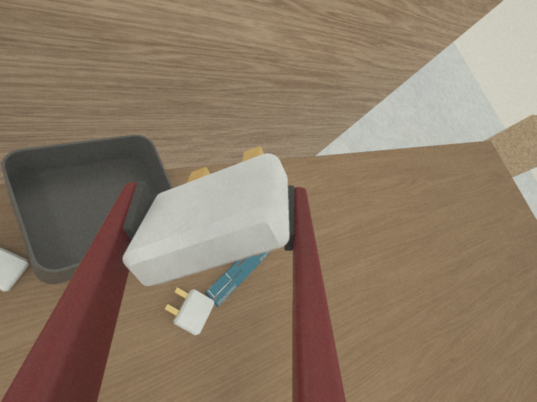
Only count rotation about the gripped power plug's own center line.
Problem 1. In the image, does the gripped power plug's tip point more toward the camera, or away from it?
away

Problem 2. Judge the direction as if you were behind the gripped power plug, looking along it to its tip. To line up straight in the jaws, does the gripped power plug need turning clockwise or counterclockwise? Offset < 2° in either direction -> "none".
clockwise
